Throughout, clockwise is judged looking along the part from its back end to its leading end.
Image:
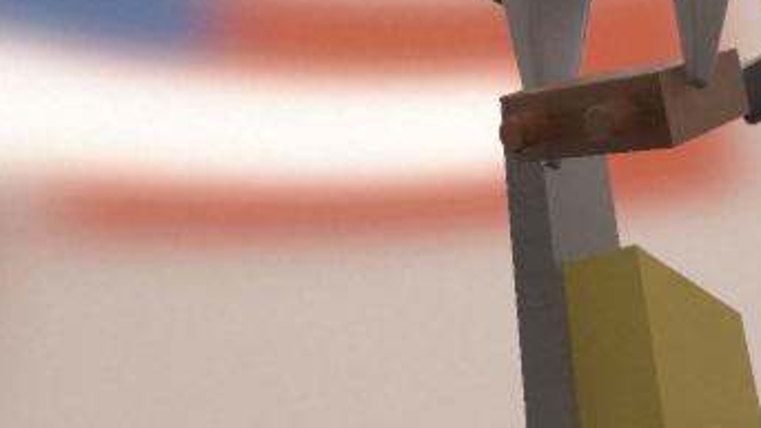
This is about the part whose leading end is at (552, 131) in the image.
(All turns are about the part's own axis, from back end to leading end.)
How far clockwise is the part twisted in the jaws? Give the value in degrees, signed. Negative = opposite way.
-18
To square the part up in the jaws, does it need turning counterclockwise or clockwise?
Clockwise
